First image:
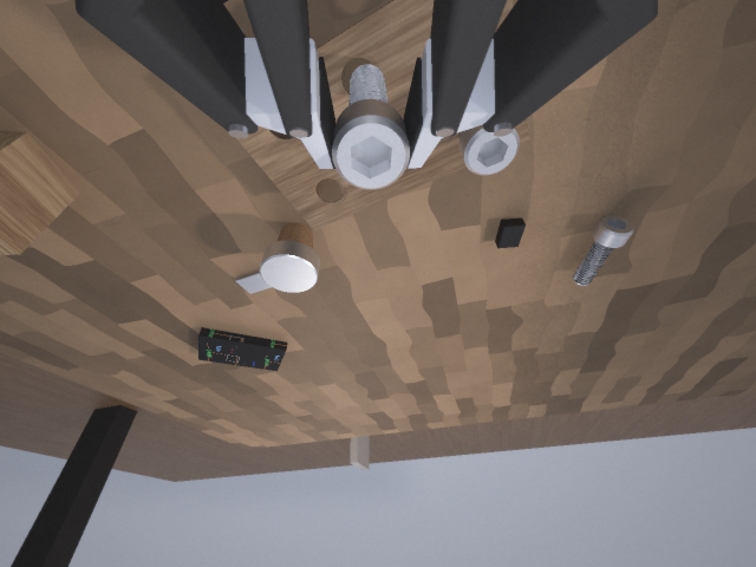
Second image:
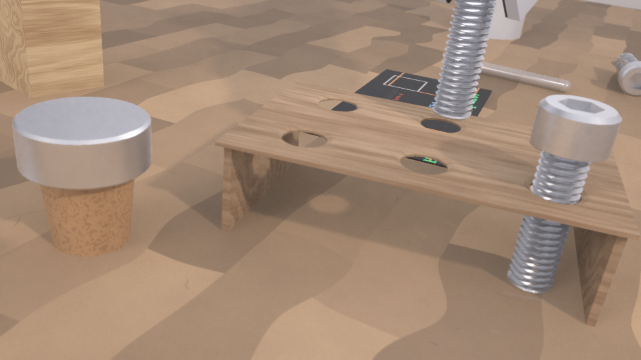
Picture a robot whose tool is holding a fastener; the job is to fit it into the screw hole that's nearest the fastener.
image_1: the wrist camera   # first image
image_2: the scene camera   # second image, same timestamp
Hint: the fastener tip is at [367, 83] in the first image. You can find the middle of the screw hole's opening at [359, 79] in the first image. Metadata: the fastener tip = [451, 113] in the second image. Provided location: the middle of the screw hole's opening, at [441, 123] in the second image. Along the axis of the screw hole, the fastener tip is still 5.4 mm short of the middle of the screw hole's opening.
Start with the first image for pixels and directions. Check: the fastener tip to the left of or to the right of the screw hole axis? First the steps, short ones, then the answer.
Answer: Tip at [367, 83], screw hole at [359, 79]
Gap along the axis ≈ 5.4 mm
Pushed straight in, it lands at [367, 79]
Its miss has a component of 7.8 px to the right
Scale that way ≈ 2.17 px/mm
Offset = 7.8 / 2.17 = 3.6 mm
=> right
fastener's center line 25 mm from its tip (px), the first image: [368, 105]
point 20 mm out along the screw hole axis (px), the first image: [359, 96]
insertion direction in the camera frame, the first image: [-0.03, -0.76, 0.64]
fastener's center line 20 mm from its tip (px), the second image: [461, 66]
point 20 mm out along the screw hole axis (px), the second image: [450, 76]
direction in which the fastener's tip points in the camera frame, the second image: [-0.12, 0.89, 0.43]
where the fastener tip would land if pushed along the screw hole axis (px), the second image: [448, 126]
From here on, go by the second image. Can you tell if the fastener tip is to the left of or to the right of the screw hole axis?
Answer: right
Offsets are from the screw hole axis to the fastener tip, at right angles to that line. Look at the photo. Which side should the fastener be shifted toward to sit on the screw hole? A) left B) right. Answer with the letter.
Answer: A
